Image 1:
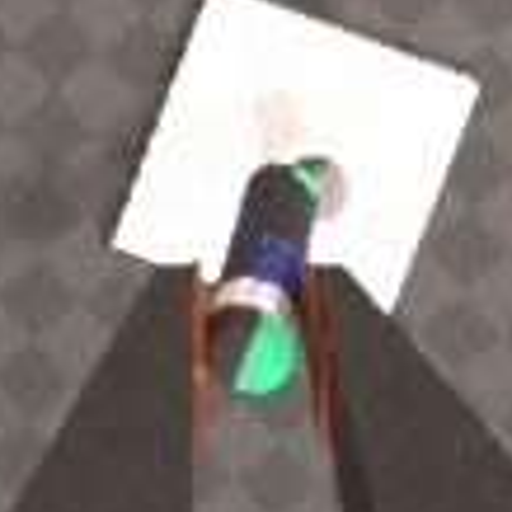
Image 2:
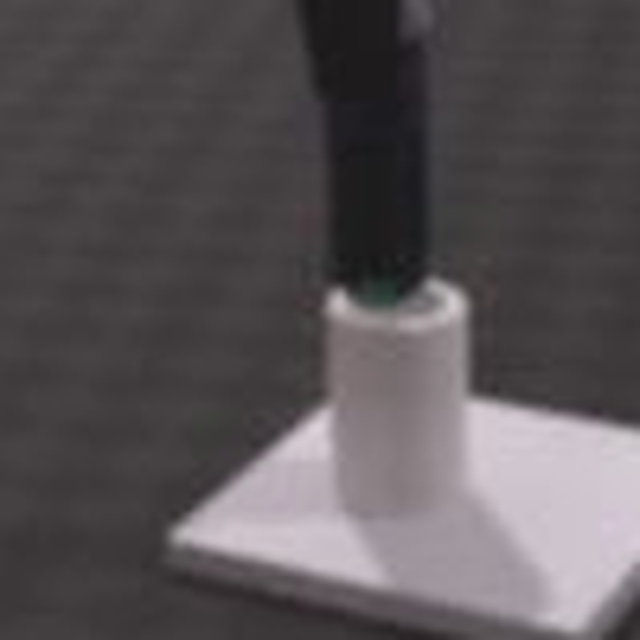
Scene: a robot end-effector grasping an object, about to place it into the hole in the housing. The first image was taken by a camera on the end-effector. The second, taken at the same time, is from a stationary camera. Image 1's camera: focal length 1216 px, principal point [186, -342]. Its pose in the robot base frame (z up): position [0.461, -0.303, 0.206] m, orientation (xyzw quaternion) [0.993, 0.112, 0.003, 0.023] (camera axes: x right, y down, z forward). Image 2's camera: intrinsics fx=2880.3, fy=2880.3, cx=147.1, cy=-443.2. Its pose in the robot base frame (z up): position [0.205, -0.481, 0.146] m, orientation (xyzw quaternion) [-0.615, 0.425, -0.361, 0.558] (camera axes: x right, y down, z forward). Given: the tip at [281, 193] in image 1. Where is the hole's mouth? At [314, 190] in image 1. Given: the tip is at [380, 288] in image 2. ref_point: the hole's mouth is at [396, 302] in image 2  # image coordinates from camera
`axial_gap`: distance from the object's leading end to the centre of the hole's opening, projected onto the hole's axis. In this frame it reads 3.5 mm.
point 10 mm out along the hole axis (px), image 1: [321, 224]
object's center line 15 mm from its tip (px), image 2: [376, 167]
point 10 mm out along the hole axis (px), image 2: [395, 215]
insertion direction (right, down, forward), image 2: [0.03, 0.99, 0.12]
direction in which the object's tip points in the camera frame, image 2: [0.05, 0.95, 0.30]
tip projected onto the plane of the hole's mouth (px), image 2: [380, 319]
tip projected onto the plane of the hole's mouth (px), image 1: [280, 181]
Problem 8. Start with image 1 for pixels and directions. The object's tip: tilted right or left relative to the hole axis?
right
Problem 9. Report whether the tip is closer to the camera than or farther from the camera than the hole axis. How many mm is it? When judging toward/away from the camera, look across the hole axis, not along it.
2.3 mm closer
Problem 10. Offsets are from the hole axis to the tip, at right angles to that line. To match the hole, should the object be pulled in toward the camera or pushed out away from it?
Pushed out
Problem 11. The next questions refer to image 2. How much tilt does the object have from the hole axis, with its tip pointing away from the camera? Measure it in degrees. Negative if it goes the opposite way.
11
